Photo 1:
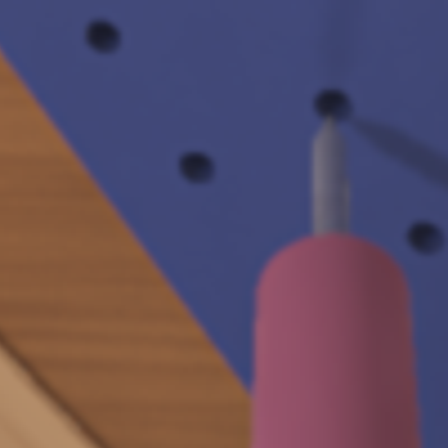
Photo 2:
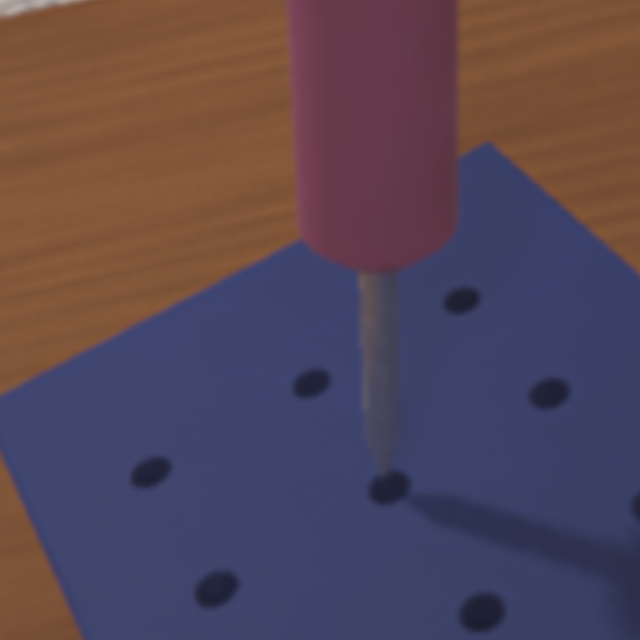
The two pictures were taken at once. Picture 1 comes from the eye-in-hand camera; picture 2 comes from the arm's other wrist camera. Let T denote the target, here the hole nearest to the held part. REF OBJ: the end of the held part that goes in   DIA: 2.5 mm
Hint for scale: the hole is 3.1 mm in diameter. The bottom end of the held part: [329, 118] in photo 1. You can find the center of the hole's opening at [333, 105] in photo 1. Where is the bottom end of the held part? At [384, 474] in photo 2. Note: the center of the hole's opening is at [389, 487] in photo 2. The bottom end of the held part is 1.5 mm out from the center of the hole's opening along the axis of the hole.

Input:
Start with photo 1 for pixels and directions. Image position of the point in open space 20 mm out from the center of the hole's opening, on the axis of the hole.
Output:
[275, 272]

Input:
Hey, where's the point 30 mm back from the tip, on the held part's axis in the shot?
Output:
[334, 381]

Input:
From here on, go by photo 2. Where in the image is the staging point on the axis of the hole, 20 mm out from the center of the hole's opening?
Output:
[317, 268]

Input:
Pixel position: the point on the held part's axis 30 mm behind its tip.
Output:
[375, 109]

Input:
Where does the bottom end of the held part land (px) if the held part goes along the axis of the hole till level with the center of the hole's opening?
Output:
[389, 489]

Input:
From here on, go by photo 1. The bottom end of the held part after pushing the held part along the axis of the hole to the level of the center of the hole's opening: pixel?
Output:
[333, 107]

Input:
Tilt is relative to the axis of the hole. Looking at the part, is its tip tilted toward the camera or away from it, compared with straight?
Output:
away

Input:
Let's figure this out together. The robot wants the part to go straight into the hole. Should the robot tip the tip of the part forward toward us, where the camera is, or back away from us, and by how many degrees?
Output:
Forward toward us, 6 degrees.

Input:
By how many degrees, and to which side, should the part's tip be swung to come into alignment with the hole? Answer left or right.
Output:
11 degrees, right

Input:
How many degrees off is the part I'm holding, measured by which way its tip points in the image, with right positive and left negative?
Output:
-11°

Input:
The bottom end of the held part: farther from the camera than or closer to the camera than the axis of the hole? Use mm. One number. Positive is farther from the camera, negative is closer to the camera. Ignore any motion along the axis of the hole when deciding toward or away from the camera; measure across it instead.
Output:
0.2

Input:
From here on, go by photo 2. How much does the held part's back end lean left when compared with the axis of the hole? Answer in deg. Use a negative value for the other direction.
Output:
-12

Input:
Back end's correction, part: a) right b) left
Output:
b
